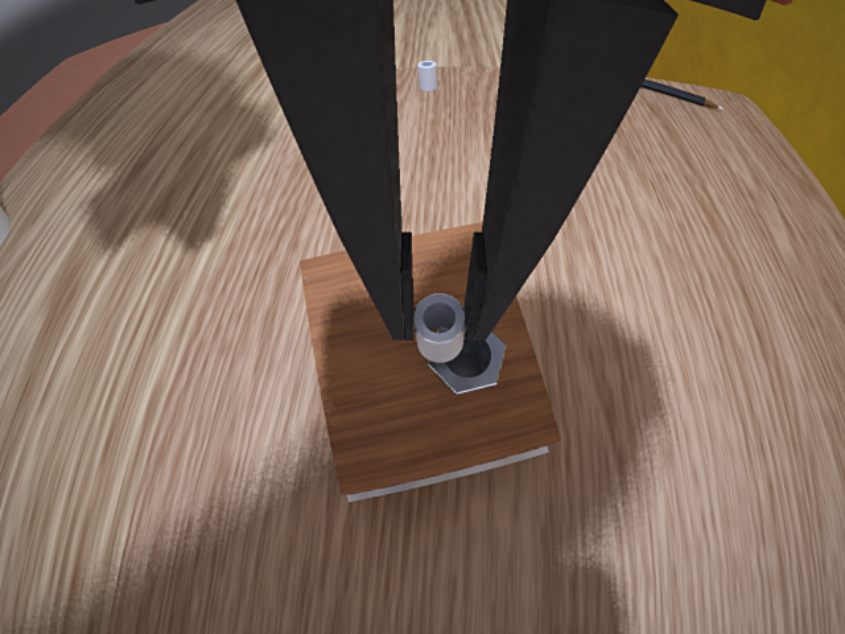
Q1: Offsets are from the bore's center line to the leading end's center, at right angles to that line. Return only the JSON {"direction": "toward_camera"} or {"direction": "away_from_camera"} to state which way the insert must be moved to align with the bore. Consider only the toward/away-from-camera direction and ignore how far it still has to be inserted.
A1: {"direction": "toward_camera"}
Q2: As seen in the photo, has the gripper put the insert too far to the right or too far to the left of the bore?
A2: It has put it too far to the left.
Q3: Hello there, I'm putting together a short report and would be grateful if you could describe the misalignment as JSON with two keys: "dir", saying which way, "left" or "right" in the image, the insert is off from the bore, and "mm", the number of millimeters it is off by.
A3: {"dir": "left", "mm": 10}
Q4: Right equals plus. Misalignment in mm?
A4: -10 mm
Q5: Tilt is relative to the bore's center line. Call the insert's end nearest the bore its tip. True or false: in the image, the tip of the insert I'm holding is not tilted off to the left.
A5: True
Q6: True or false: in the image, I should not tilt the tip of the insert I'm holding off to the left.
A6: False
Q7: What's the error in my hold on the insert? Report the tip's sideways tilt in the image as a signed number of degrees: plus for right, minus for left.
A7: 2°
